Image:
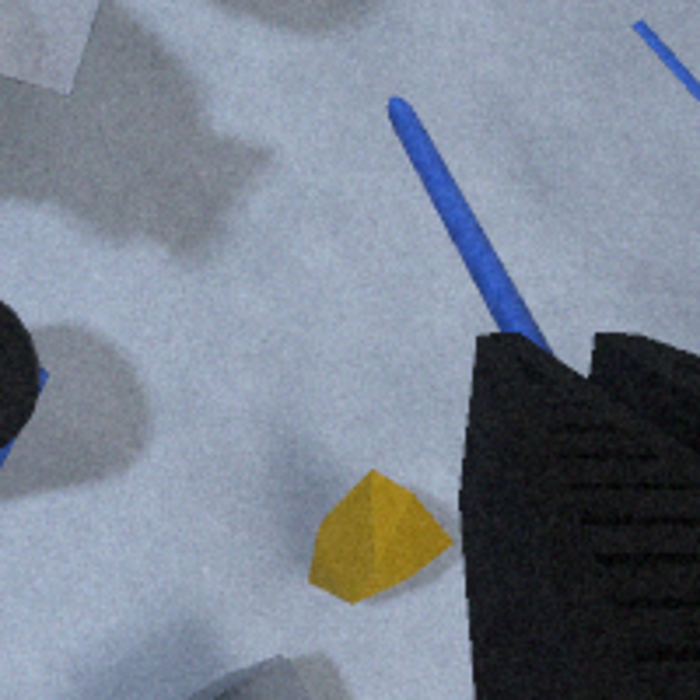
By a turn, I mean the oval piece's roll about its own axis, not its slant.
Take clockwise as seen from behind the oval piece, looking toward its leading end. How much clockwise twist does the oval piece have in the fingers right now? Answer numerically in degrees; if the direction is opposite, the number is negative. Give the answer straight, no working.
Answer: -32

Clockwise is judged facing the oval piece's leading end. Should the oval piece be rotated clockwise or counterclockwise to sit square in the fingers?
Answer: Counterclockwise

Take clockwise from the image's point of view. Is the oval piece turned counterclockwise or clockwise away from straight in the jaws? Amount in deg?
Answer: 32 degrees counterclockwise
